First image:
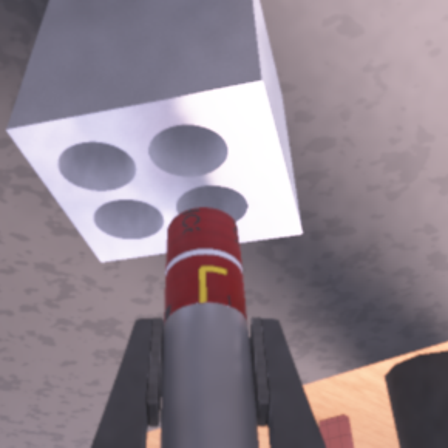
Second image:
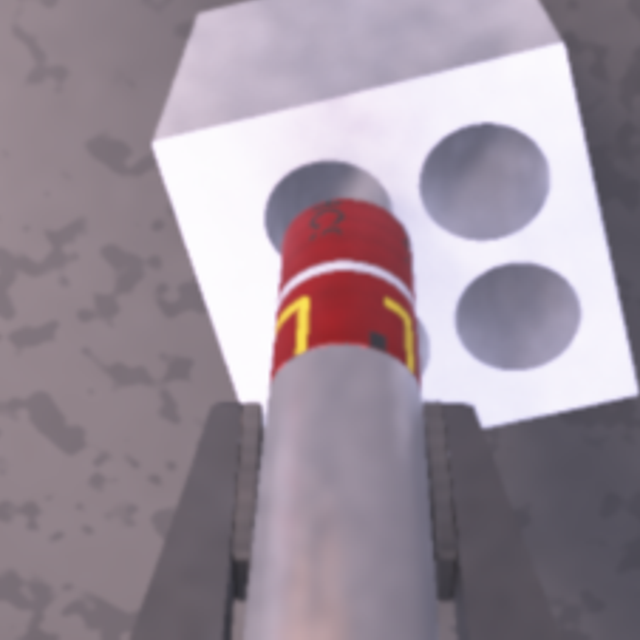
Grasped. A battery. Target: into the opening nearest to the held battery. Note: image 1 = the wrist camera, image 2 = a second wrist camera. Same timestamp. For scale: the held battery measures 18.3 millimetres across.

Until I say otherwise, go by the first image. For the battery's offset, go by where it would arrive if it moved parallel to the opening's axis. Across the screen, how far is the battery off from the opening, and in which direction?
2.6 mm to the left
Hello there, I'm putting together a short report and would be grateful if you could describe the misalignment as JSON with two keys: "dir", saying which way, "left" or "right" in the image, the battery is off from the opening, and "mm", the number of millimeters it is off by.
{"dir": "left", "mm": 2.6}
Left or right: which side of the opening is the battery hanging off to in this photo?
left
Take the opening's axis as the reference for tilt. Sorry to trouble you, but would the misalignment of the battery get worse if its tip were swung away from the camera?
Yes
